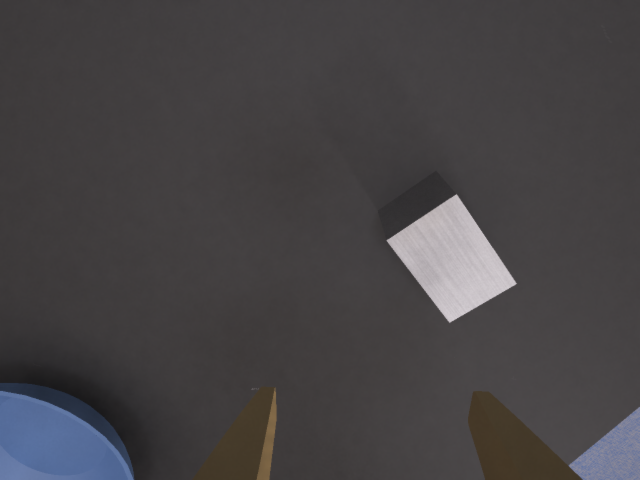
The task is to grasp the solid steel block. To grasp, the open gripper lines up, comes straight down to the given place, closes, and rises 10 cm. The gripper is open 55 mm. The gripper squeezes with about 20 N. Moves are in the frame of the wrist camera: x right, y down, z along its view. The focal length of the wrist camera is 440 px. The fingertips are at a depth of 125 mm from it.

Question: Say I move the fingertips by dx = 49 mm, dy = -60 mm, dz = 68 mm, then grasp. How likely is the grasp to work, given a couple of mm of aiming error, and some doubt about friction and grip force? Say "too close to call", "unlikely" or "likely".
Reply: unlikely

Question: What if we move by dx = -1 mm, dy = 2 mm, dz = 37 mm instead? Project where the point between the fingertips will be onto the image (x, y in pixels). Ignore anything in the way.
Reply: (357, 371)

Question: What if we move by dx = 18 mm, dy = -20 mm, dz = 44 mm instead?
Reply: (405, 308)

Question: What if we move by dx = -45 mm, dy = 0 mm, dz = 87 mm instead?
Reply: (258, 336)

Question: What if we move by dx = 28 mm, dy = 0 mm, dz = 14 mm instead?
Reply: (454, 386)

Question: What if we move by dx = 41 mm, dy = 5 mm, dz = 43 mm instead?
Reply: (466, 374)

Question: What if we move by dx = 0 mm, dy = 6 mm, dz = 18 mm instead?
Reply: (366, 400)
